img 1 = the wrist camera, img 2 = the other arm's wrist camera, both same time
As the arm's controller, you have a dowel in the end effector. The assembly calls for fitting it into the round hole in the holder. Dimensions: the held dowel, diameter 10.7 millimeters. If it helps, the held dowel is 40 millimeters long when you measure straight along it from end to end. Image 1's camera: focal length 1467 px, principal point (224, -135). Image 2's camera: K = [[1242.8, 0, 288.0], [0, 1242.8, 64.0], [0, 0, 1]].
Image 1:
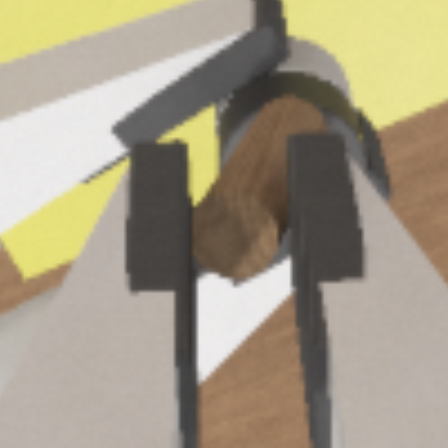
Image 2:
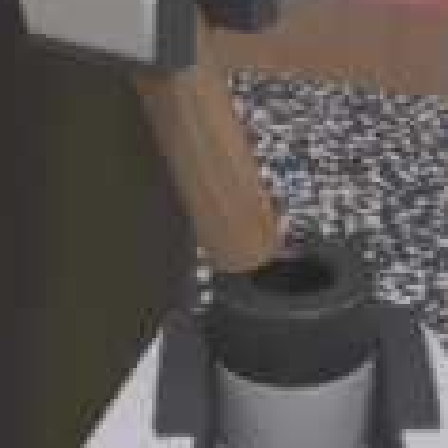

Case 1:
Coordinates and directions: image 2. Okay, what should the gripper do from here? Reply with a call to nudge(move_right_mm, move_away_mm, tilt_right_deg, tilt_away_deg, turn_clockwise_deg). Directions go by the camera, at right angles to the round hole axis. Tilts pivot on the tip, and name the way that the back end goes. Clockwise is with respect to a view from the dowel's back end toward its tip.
nudge(6.2, -3.6, 17, 5, 0)
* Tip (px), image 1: (290, 133)
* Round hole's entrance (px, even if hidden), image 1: (293, 171)
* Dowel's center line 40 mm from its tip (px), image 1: (233, 234)
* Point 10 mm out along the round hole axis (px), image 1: (298, 207)
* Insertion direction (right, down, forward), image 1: [-0.03, -0.30, 0.95]
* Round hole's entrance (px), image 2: (292, 271)
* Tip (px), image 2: (245, 248)
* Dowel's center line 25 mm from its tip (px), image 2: (182, 86)
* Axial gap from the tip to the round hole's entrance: 2 mm
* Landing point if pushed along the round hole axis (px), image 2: (245, 260)
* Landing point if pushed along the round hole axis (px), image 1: (289, 127)

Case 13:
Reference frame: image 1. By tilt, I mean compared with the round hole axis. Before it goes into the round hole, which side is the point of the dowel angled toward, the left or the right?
It's angled toward the right.
